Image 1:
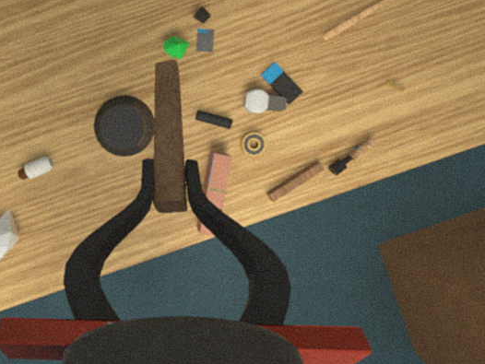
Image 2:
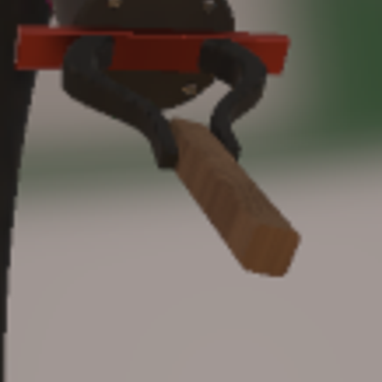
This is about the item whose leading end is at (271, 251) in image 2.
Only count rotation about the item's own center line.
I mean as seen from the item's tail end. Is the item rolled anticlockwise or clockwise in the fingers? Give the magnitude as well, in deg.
Anticlockwise, 13.2°
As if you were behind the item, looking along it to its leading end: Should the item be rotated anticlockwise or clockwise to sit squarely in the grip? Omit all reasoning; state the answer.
Clockwise
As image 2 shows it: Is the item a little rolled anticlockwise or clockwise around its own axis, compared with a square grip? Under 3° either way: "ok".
Clockwise
